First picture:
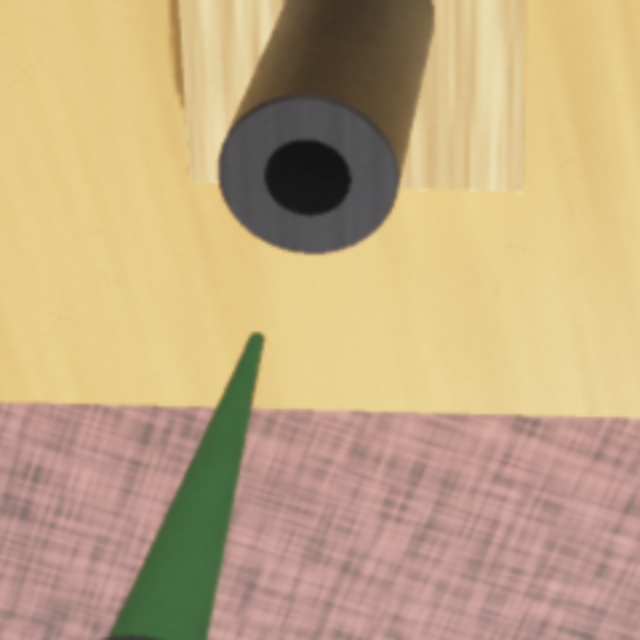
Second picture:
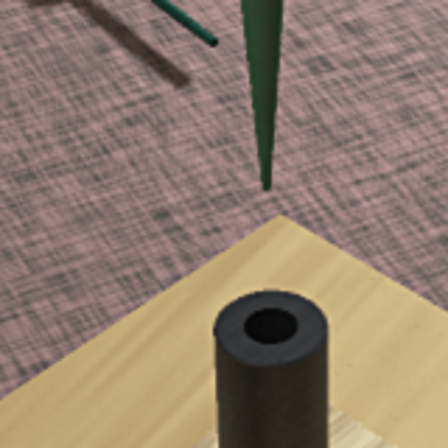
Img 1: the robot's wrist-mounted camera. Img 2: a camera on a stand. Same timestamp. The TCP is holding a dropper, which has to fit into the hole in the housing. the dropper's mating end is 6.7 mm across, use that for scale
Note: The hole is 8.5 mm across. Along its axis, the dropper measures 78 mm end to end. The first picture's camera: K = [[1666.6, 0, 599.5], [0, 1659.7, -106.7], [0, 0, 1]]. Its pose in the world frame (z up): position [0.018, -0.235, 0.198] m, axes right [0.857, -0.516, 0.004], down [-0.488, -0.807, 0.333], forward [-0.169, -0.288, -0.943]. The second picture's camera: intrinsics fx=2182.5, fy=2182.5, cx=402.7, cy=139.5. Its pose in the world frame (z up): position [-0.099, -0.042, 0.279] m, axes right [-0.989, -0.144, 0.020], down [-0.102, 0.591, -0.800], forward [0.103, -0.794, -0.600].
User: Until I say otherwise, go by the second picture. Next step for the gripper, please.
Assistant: It's lined up and straight, so slide it straight in.
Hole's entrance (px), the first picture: (307, 177)
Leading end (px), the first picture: (257, 338)
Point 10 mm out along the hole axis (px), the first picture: (290, 231)
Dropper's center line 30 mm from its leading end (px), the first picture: (169, 608)
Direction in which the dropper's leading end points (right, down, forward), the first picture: [0.00, -0.33, 0.94]
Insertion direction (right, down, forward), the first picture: [0.00, -0.33, 0.94]
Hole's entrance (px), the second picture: (271, 326)
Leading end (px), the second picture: (266, 188)
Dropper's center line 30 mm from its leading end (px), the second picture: (262, 17)
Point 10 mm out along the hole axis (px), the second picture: (269, 276)
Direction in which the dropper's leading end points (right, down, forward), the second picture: [-0.02, 0.80, 0.60]
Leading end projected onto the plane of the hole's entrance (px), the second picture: (269, 326)
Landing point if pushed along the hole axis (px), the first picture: (309, 176)
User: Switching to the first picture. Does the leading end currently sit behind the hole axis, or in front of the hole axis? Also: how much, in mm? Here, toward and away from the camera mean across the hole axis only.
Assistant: 0 mm
